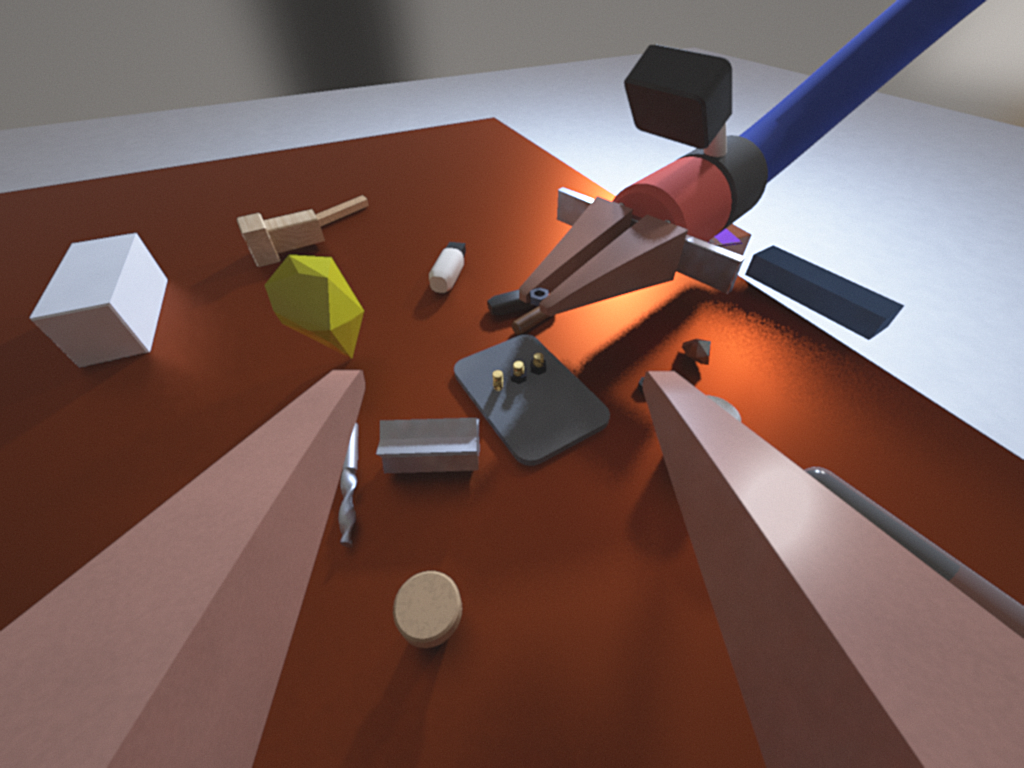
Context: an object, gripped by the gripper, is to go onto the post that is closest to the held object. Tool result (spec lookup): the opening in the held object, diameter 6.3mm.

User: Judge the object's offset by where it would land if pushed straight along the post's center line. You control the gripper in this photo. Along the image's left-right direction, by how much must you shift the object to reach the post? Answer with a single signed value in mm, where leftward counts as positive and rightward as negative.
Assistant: -1.4 mm
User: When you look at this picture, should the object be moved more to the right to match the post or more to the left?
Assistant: right
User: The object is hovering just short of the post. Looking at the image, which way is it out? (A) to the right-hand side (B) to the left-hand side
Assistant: B
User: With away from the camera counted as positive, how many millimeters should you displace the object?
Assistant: -4.7 mm
